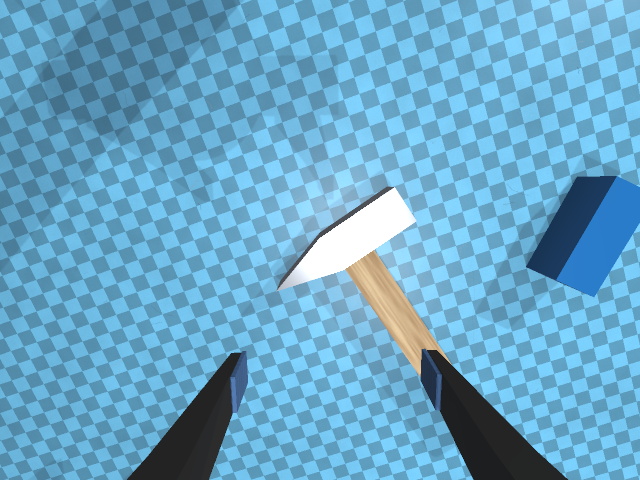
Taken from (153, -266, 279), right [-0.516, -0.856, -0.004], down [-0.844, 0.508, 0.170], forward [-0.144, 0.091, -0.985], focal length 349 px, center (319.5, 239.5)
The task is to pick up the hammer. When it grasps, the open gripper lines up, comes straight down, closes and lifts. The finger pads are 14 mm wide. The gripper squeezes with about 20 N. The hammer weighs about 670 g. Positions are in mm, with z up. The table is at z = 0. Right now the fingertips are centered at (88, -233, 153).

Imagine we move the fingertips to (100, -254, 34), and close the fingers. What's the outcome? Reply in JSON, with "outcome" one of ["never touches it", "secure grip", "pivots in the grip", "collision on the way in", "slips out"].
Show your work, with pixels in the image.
Open fingertips: (298, 253) and (392, 251)
Their height above the table: 34 mm
Way in: clear.
Between the pads: nothing. They close 5 mm short of it.
Answer: {"outcome": "never touches it"}
